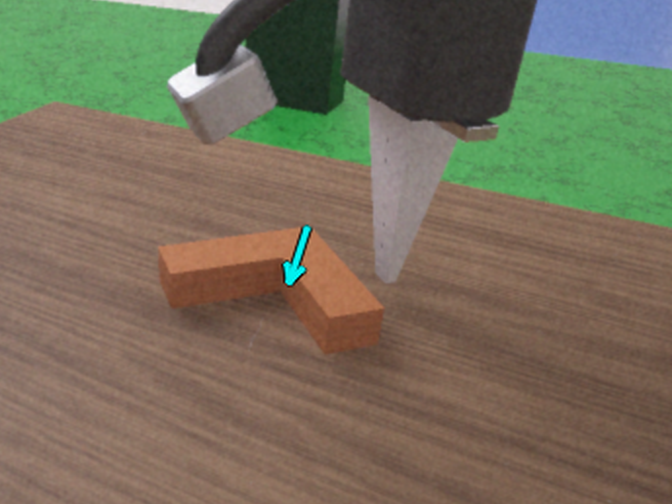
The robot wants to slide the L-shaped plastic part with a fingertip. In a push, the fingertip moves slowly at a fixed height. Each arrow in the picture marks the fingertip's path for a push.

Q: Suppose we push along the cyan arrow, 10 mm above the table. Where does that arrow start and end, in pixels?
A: From (307, 228) to (289, 281)

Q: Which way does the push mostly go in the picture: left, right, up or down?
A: down

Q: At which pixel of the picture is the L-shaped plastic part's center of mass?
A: (275, 277)

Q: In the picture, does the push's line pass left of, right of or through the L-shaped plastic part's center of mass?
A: Right of it

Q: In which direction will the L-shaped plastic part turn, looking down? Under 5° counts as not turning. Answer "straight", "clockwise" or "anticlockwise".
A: clockwise
